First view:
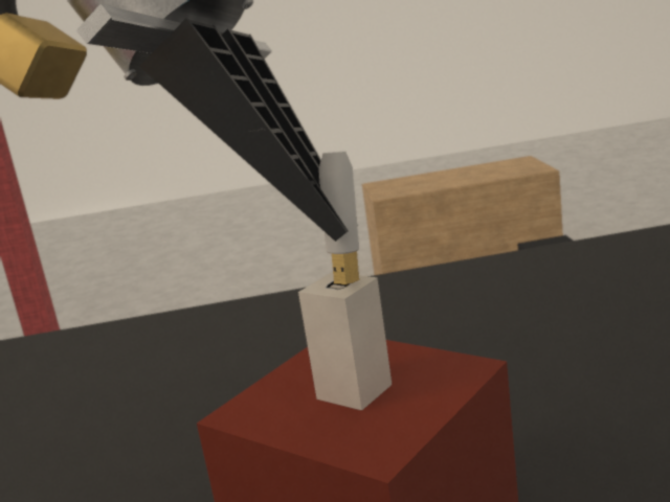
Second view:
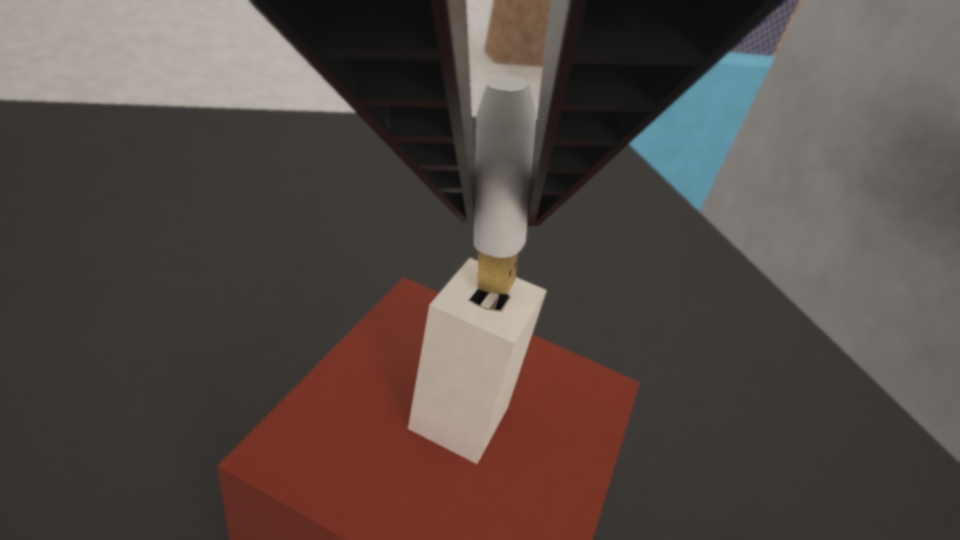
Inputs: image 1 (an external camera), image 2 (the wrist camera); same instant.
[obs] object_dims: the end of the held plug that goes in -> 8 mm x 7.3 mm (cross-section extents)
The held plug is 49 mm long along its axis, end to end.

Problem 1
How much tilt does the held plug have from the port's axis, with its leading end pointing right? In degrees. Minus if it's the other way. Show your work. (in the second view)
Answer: Leading end at [497, 284]
30 mm back along its center line: [503, 173]
If it were straight, that would be at [525, 177]
The difference has a component of 22.2 px left
At about 4.69 px/mm, that's 22.2 / 4.69 = 4.7 mm
Its top leans asin(4.7 / 30) = 9° that way, so its leading end points right
So: 9
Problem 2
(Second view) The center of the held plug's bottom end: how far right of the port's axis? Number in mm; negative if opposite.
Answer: 0.8
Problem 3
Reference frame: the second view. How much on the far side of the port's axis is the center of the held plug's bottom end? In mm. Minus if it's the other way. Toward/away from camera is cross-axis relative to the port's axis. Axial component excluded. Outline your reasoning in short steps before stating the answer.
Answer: The second view: leading end at [497, 284], port at [490, 297]
The first view: leading end at [345, 282], port at [338, 284]
Let g be the gap along the axis, d the offset away from the second view's camera, and s the offset to the right in the second view
s ≈ 0.8 mm
In the second view it looks 3.5 mm out along the axis: 0.77 g + 0.64 d = 3.5
In the first view it looks 0.6 mm out along the axis: 0.94 g - 0.15 d - 0.32 s = 0.6
Solving: g = 1.5 mm, d = 3.7 mm
So: 3.7
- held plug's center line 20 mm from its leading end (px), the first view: [341, 230]
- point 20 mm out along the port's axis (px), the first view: [330, 235]
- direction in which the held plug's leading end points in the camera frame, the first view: [0.09, 0.98, 0.17]
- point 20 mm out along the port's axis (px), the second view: [507, 229]
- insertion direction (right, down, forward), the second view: [-0.18, 0.77, 0.61]
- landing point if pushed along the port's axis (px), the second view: [496, 288]
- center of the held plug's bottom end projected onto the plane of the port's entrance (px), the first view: [346, 285]
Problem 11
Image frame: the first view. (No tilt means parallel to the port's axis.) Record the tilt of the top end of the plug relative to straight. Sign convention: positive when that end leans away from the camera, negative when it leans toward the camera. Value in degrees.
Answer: 8°
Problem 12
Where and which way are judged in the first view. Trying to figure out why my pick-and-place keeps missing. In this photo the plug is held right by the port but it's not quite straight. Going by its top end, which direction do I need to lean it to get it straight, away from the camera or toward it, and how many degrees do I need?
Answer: Toward the camera, 8°
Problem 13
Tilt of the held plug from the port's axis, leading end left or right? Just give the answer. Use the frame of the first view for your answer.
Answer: left
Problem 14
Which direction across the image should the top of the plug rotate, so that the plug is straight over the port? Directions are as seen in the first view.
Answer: Left
